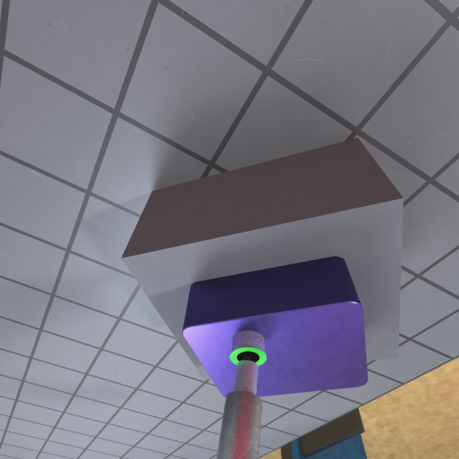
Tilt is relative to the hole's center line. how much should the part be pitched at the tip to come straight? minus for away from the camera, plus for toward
-3°
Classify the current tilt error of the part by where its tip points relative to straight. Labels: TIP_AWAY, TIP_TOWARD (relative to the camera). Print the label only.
TIP_TOWARD
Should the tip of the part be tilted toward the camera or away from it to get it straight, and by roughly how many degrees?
Away from the camera, 3°
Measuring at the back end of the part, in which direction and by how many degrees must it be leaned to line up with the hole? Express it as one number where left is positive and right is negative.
-7°
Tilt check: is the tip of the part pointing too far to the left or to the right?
right
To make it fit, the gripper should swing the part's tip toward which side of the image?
Left
